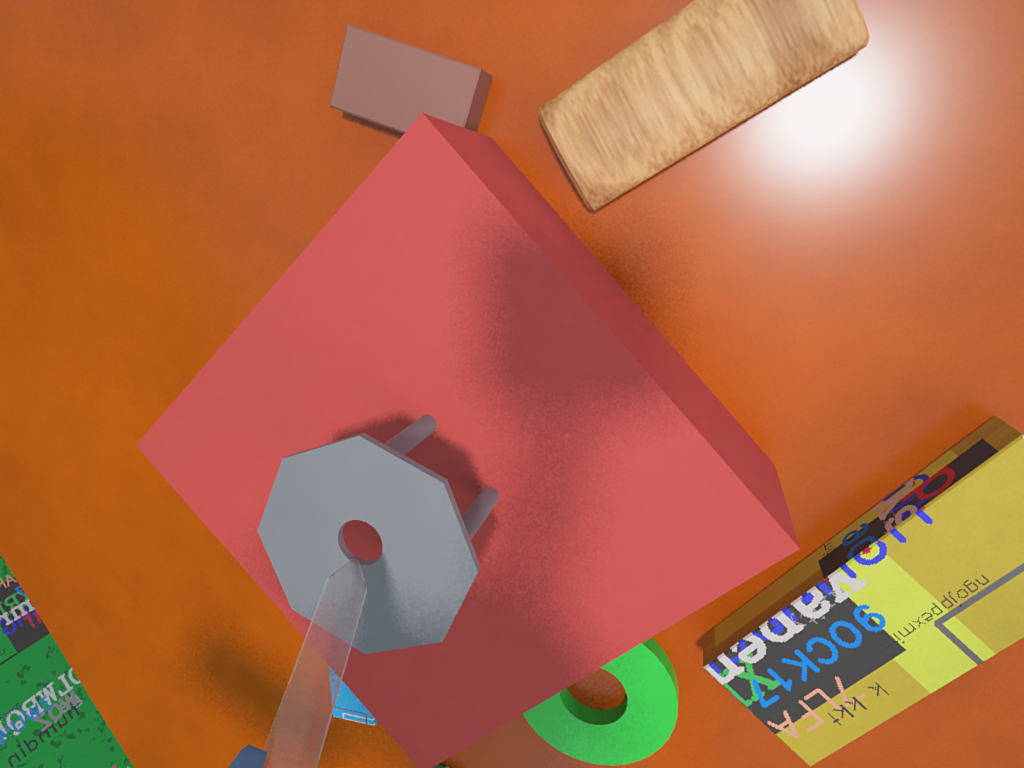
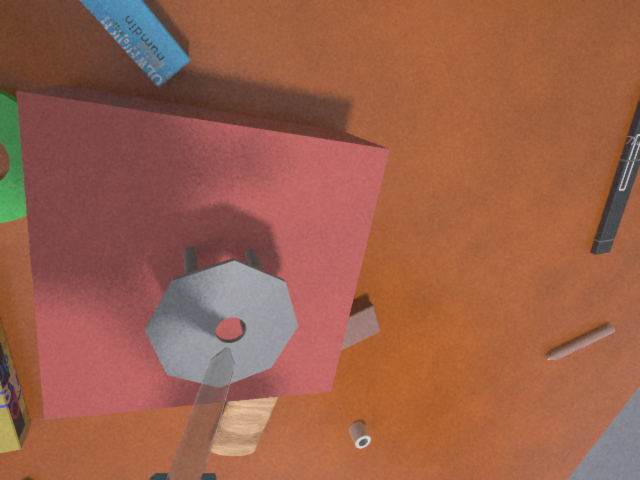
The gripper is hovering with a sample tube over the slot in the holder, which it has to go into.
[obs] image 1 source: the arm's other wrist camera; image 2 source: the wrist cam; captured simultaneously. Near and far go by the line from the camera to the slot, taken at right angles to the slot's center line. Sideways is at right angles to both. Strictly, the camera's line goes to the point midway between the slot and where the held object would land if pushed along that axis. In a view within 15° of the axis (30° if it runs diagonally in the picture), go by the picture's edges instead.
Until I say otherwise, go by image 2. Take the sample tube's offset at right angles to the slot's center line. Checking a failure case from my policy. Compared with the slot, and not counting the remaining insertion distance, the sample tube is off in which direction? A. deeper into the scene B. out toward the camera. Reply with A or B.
A
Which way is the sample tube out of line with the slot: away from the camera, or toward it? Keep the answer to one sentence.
It is out of line away from the camera.
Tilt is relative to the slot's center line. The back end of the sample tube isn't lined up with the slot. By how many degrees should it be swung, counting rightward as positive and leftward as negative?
+19°
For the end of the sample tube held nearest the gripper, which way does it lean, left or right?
left
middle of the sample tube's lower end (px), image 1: (354, 562)
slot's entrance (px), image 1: (360, 542)
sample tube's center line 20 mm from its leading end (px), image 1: (329, 637)
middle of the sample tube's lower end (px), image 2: (227, 349)
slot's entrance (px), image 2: (231, 330)
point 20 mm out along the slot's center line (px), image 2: (238, 367)
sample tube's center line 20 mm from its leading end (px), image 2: (212, 394)
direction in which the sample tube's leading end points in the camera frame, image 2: [0.00, -0.42, 0.91]
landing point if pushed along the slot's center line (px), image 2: (224, 335)
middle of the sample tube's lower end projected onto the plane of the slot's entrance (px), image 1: (372, 544)
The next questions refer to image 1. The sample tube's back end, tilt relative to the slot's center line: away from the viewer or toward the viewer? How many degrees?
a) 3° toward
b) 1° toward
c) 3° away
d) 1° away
a
